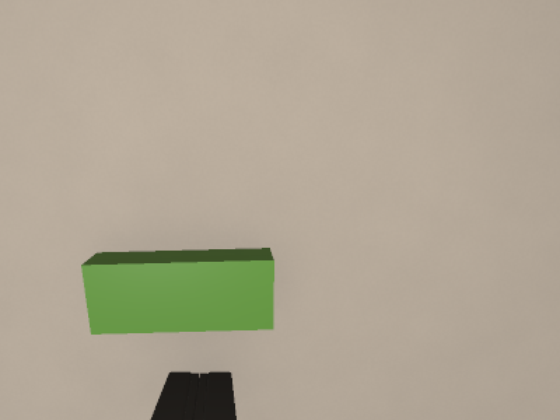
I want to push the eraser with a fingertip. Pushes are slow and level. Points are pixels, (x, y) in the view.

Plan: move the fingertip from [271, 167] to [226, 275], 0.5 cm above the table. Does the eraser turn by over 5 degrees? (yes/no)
yes

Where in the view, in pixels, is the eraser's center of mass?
[183, 289]

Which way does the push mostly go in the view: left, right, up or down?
down
